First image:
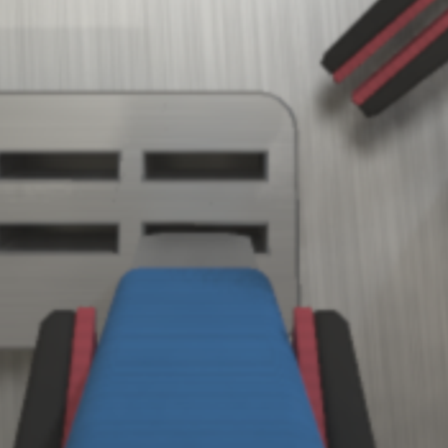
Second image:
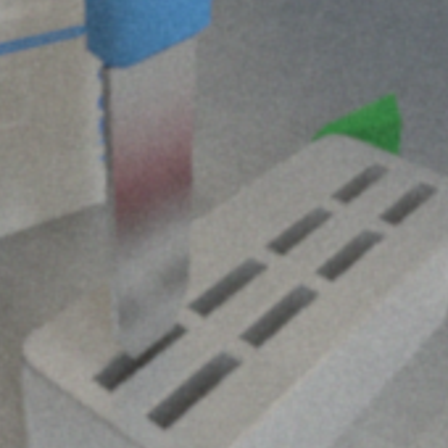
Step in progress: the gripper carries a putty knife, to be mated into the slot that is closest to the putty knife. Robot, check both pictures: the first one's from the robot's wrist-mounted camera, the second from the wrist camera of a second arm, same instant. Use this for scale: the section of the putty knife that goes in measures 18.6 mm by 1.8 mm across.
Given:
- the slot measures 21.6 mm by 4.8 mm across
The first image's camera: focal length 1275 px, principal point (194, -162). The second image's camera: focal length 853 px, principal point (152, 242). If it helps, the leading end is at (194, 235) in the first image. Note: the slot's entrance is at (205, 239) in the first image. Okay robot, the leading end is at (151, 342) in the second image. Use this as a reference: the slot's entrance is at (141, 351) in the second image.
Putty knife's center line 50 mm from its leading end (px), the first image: (194, 289)
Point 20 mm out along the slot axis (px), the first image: (204, 253)
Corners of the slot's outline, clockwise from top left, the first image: (144, 224), (266, 225), (266, 253), (143, 253)
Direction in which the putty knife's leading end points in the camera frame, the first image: [0.00, 0.16, 0.99]
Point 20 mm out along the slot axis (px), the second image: (145, 266)
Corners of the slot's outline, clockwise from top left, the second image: (90, 376), (170, 316), (189, 328), (110, 390)
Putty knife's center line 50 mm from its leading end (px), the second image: (150, 92)
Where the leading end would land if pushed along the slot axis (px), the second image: (151, 348)
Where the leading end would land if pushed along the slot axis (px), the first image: (194, 234)
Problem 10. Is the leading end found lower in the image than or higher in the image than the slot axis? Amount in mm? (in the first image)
Higher, 0.8 mm
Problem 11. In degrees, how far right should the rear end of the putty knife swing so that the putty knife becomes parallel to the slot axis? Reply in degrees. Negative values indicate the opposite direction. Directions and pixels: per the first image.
-1
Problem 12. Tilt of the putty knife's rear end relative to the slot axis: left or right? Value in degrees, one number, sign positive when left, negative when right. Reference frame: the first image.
-1
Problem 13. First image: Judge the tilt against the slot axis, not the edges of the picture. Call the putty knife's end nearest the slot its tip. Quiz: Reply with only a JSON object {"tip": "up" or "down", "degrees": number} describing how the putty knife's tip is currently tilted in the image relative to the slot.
{"tip": "up", "degrees": 2}
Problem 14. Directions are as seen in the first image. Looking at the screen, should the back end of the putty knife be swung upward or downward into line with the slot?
upward
